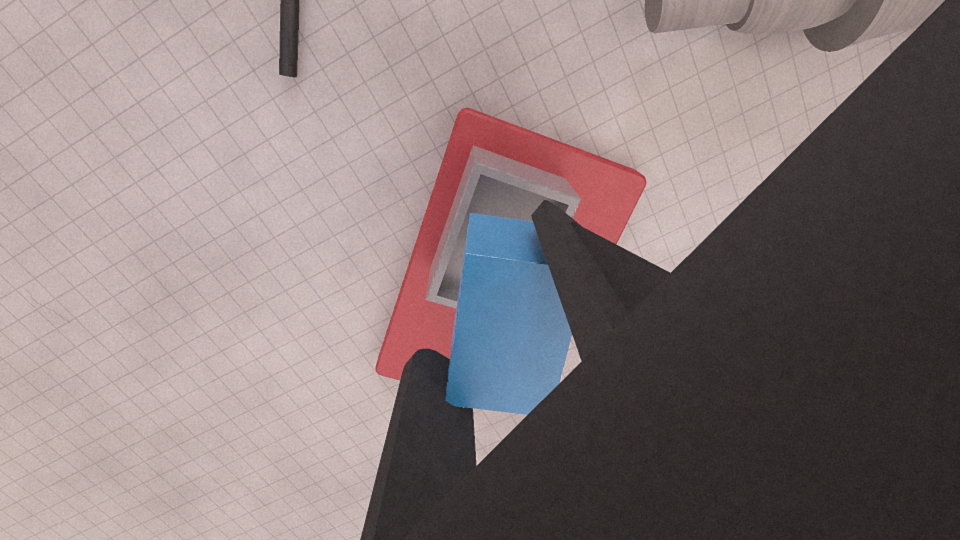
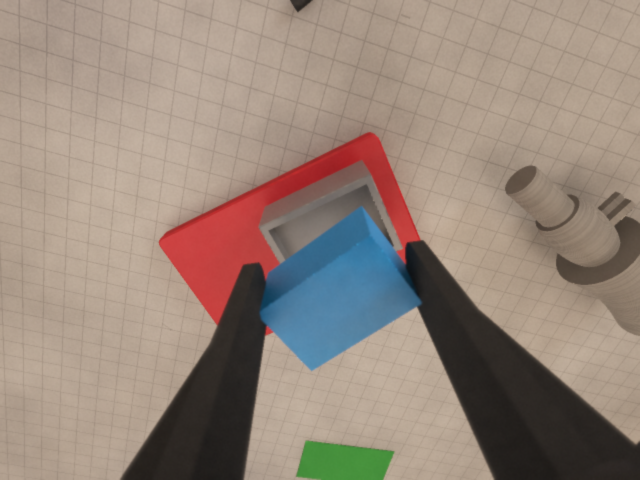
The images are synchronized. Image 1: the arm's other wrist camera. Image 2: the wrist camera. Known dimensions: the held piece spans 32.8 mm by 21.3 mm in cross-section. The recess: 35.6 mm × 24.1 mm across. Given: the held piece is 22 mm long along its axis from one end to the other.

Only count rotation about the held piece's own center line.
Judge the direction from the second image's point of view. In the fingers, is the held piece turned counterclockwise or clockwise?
Counterclockwise
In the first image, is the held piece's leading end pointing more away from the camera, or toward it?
Away
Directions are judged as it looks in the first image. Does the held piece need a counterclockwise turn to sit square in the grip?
No
